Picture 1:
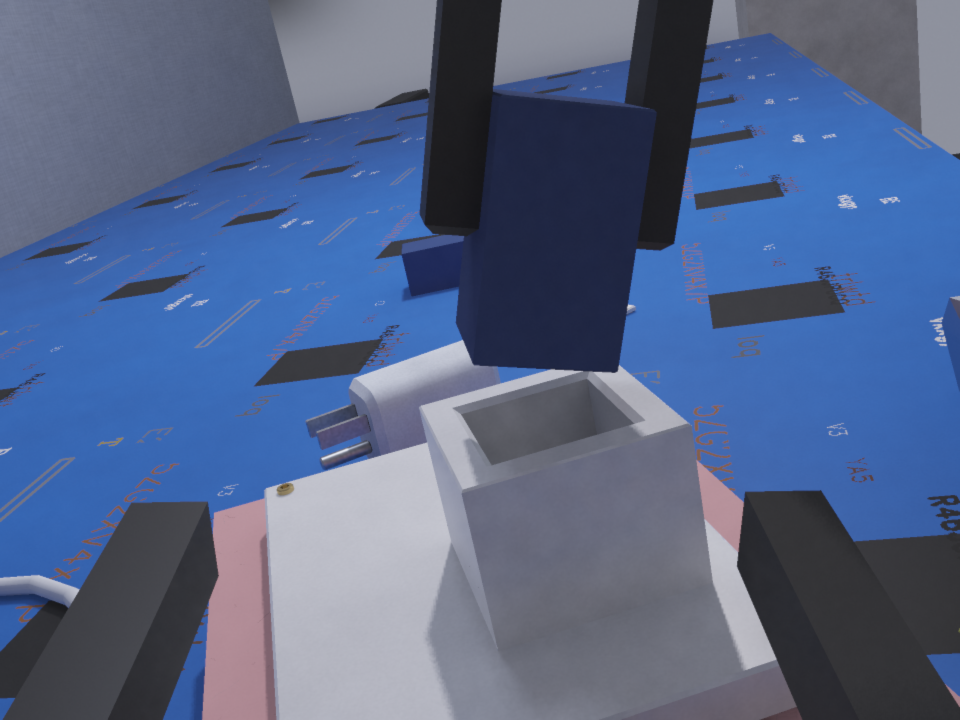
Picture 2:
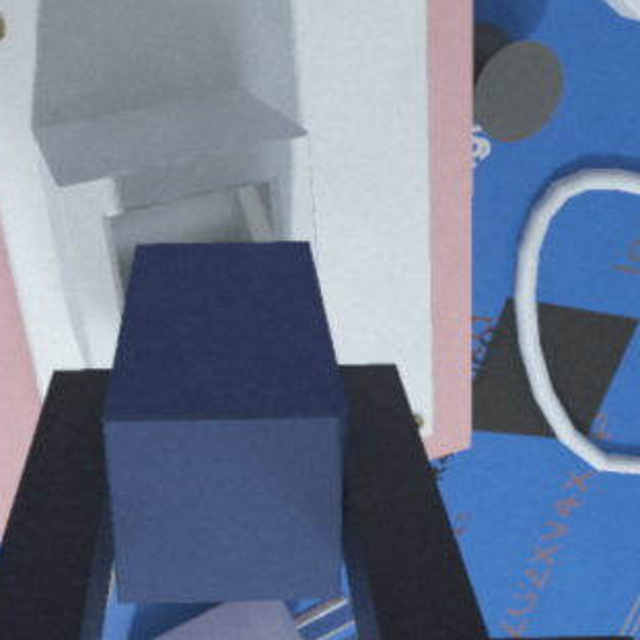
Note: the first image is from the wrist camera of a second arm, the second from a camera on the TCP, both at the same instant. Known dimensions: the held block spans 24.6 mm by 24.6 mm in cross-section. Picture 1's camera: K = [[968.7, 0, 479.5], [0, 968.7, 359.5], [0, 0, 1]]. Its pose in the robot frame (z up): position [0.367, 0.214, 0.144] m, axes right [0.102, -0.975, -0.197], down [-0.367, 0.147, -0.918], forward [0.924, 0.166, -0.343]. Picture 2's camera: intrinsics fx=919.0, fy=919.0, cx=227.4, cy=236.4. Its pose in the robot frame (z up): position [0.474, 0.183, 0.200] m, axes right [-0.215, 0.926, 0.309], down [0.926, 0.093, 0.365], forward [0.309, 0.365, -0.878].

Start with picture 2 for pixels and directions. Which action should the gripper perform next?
Tilt the held block's rear end 17° right, pivoting on its leading end. Roll it 5° counterclockwise, as seen from its rear end. Move the held block 1.2 mm toward the top of the picture. Then push it straight in.
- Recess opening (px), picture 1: (542, 413)
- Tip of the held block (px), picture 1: (532, 347)
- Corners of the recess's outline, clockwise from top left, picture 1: (459, 408), (586, 372), (636, 419), (492, 461)
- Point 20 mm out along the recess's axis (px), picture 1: (522, 309)
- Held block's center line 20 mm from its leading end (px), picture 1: (545, 236)
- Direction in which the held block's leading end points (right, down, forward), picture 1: [-0.10, 0.95, 0.30]
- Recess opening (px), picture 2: (203, 275)
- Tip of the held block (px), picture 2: (224, 317)
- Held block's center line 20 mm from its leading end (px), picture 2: (225, 393)
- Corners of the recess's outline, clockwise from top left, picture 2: (111, 219), (271, 183), (285, 326), (136, 365)
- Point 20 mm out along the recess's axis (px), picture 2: (244, 333)
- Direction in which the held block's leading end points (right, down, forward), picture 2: [-0.01, -0.40, 0.92]
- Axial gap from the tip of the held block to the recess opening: 12.3 mm
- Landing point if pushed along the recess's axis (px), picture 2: (200, 283)
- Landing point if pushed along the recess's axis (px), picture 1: (544, 410)
